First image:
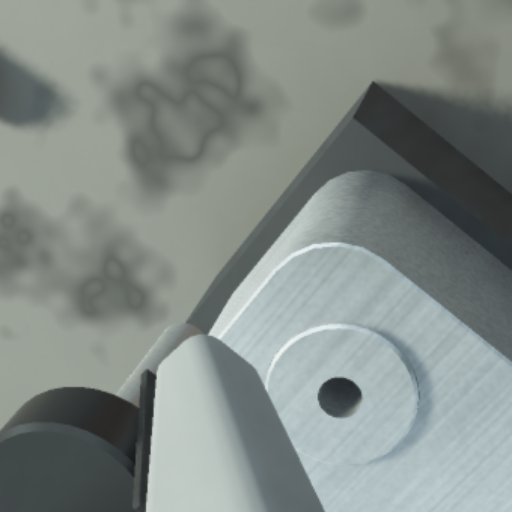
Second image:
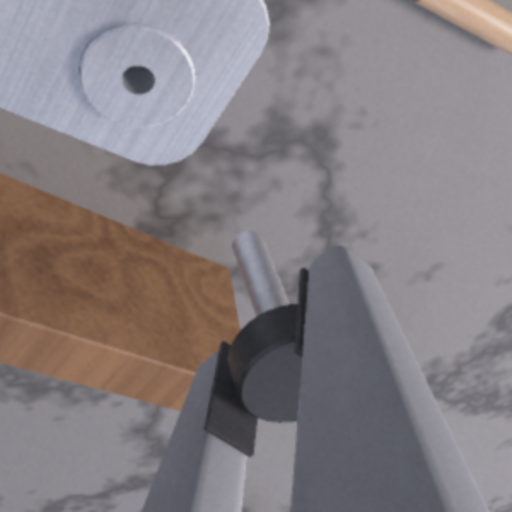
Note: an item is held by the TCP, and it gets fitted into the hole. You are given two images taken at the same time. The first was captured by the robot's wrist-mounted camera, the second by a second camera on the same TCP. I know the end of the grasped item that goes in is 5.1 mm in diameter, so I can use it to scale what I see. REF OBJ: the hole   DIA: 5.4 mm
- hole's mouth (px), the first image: (340, 397)
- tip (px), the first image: (185, 346)
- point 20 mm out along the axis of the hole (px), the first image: (319, 471)
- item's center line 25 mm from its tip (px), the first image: (90, 478)
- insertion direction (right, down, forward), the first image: [0.23, -0.40, 0.89]
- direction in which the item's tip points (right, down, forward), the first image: [0.31, -0.47, 0.82]
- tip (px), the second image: (247, 244)
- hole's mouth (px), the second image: (138, 80)
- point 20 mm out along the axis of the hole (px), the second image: (144, 152)
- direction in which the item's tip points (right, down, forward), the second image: [-0.29, -0.63, 0.72]
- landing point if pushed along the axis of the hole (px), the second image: (227, 147)
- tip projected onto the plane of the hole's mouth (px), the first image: (235, 267)

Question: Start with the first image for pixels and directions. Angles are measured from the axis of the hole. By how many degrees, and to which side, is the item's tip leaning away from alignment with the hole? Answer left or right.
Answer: 3 degrees, right

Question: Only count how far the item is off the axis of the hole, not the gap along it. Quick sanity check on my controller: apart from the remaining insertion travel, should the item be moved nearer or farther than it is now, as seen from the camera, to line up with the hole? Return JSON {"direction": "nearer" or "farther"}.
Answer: {"direction": "farther"}

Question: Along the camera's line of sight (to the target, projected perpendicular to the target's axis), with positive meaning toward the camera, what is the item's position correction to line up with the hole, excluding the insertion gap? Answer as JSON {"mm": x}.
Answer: {"mm": -10.0}

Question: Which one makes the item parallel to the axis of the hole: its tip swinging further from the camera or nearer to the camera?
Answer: further

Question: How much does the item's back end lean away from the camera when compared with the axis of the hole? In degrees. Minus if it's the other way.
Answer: 7

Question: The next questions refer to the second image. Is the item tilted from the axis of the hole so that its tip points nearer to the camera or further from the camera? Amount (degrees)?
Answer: further, 6°

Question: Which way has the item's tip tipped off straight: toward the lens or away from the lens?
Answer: Away from the lens, by 6°.
